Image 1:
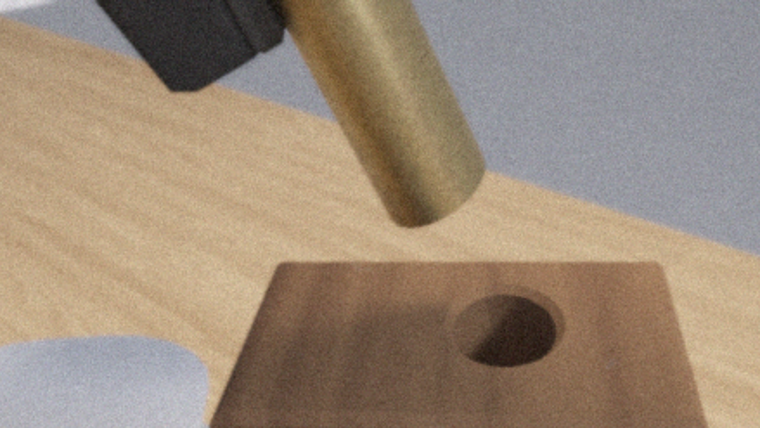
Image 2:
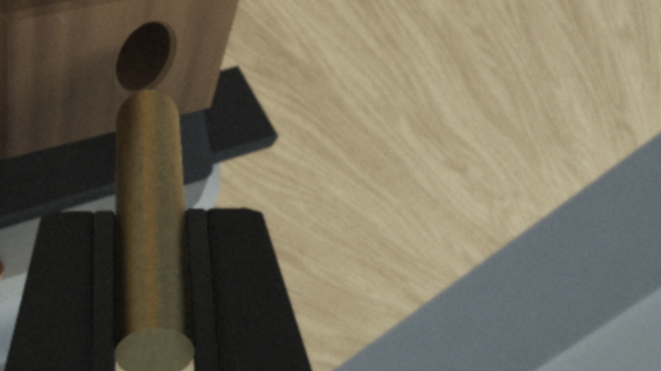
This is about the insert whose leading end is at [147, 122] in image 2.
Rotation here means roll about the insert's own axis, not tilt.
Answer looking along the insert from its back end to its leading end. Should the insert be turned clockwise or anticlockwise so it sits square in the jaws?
anticlockwise

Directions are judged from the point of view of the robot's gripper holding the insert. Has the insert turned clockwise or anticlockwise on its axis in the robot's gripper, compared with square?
clockwise
